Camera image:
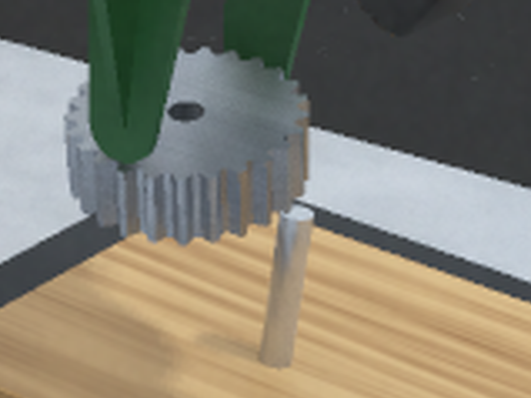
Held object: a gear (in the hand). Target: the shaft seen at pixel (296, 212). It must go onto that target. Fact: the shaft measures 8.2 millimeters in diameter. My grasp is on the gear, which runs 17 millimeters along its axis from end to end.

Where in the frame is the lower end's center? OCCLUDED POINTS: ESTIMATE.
[188, 174]
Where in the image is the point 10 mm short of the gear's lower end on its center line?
[187, 138]
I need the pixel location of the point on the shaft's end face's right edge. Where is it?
[314, 214]
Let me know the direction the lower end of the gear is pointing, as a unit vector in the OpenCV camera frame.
[0.09, 0.81, 0.58]
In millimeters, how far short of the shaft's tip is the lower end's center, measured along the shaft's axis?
12.4 mm
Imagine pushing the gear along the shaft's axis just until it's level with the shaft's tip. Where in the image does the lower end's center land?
[182, 222]
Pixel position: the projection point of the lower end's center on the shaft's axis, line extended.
[303, 165]
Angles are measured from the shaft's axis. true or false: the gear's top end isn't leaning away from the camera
true
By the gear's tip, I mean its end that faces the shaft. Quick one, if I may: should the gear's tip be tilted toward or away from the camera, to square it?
Toward
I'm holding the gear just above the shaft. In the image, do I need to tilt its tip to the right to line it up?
No
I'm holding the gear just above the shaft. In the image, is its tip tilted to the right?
Yes
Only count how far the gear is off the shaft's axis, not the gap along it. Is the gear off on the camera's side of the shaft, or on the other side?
the camera's side
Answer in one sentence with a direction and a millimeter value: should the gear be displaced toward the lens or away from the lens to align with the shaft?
It should be displaced 14.1 mm away from the lens.
